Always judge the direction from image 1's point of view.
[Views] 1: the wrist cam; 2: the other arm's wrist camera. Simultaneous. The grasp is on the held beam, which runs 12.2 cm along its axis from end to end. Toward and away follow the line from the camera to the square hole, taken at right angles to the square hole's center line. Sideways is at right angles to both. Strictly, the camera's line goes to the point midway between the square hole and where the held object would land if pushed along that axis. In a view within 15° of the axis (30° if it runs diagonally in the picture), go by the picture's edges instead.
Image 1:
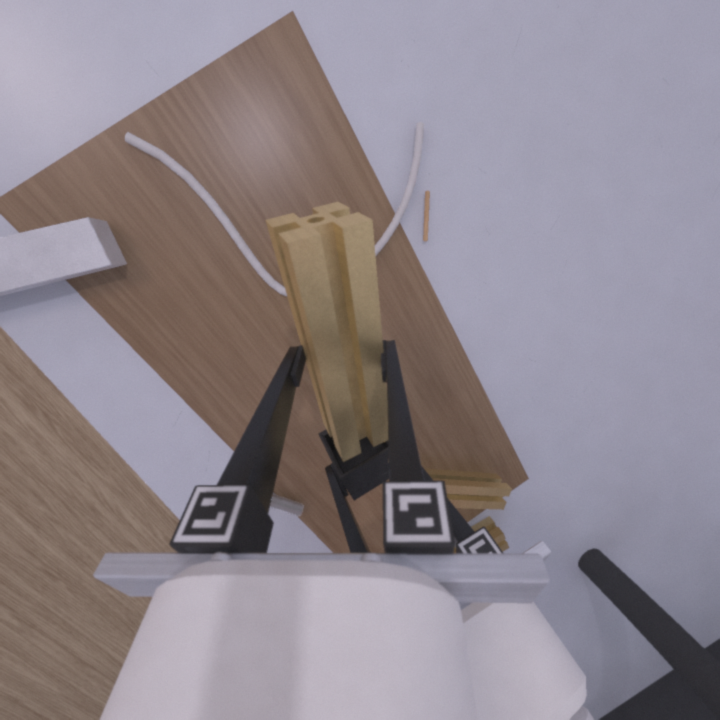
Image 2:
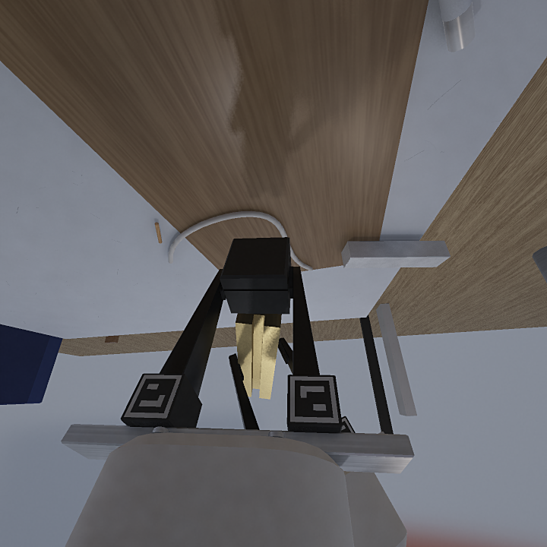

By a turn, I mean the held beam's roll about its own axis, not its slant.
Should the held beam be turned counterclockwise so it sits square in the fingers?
no

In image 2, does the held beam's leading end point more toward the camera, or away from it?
toward
